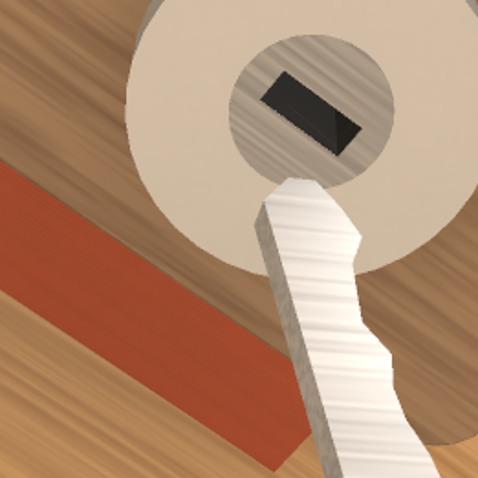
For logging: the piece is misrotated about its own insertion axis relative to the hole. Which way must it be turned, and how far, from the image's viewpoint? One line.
clockwise 22 degrees
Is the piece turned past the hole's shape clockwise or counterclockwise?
counterclockwise
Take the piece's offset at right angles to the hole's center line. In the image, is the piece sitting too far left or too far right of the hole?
Left
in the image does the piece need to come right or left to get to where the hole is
right
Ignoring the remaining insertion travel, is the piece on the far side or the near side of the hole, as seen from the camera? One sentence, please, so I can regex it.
It is on the far side.
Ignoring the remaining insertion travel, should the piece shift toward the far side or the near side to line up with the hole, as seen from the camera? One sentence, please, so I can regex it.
It should shift toward the near side.
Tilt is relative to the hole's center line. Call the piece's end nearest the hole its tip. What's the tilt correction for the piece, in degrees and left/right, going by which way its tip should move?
11° right
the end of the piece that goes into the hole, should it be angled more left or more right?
right
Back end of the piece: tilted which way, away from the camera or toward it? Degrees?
Away from the camera, 18°
